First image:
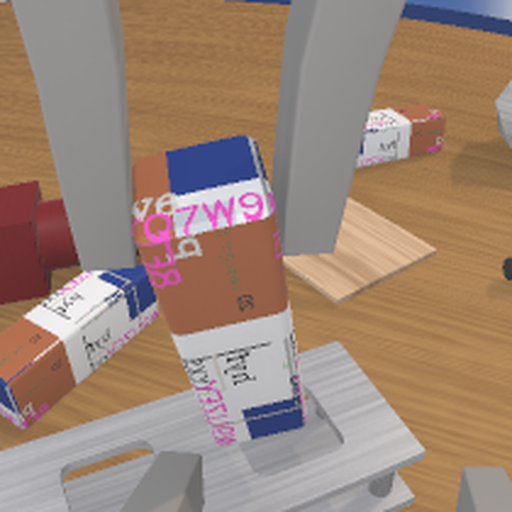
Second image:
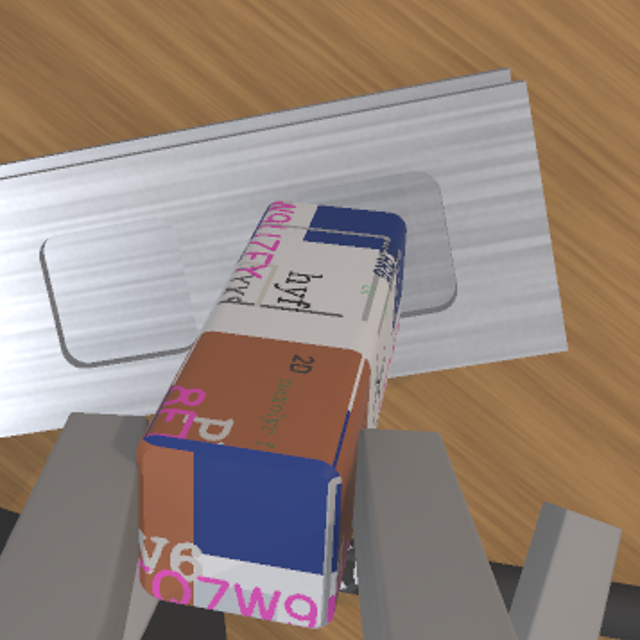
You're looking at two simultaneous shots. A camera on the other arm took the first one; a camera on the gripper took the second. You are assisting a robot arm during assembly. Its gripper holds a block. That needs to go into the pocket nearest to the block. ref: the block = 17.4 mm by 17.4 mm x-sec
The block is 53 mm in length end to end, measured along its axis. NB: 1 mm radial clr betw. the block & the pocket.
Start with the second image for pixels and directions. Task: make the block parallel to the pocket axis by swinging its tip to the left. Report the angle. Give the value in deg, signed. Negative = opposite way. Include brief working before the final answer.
Tip at (333, 268)
50 mm back along its center line: (241, 518)
If it were straight, that would be at (322, 429)
The difference has a component of 81.5 px to the left
At about 11.88 px/mm, that's 81.5 / 11.88 = 6.9 mm
Its rear end leans asin(6.9 / 50) = 8° that way, so its tip points to the right
So: 8
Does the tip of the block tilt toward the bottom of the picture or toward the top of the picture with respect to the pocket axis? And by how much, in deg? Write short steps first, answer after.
Tip at (333, 268)
50 mm back along its center line: (241, 518)
If it were straight, that would be at (322, 429)
The difference has a component of 100.7 px toward the bottom of the picture
At about 11.03 px/mm, that's 100.7 / 11.03 = 9.1 mm
Its rear end leans asin(9.1 / 50) = 10° that way, so its tip points toward the top of the picture
So: Up, 10°
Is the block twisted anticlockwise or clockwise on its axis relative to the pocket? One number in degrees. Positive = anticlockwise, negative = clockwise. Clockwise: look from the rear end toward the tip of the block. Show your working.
Across its tip, its midline runs from (271, 261) to (396, 275)
Matched to the pocket, that would run from (272, 275) to (396, 261)
So it's rolled about 14° clockwise
So: -14
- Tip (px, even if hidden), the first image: (254, 399)
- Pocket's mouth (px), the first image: (283, 428)
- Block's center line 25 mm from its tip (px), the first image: (232, 317)
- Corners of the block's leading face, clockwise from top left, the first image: (208, 374), (286, 356), (304, 425), (220, 444)
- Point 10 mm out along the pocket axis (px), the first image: (282, 394)
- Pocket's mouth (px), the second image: (375, 251)
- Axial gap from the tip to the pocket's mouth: 9.8 mm
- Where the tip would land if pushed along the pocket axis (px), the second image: (334, 248)
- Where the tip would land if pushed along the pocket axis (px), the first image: (257, 432)
